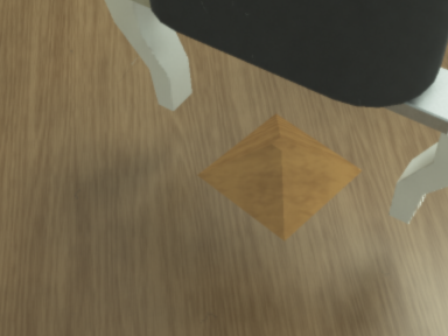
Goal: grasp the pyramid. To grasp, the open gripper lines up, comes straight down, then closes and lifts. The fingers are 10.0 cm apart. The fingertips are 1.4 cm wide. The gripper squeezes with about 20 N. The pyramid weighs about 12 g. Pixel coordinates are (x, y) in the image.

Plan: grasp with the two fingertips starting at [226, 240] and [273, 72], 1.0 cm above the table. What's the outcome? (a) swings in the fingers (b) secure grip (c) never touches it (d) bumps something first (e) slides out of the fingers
e
